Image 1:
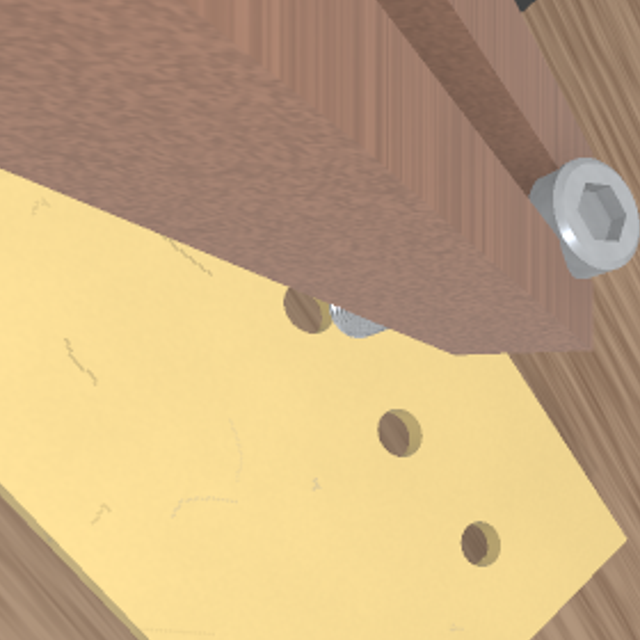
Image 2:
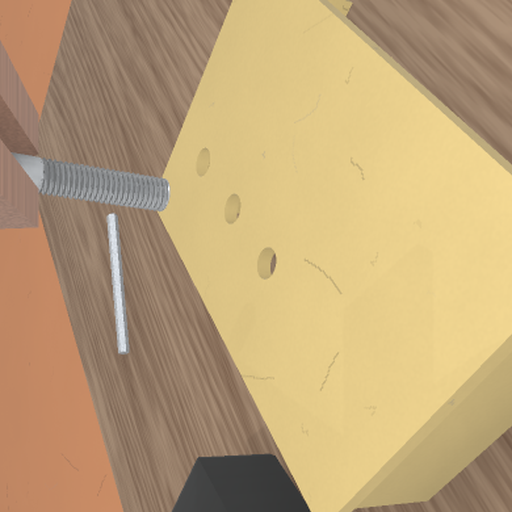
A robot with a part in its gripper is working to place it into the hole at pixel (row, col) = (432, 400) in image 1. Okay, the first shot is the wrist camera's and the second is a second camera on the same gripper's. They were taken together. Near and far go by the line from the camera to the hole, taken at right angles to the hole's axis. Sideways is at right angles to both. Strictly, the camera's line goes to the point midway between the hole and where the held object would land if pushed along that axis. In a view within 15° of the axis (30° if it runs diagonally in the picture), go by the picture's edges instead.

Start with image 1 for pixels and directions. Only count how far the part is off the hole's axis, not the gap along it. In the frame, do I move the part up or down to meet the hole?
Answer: down
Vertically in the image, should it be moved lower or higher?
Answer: Lower
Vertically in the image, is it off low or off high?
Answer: High
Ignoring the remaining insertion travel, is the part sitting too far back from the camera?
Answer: No.
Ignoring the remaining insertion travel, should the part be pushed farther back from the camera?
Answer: Yes.
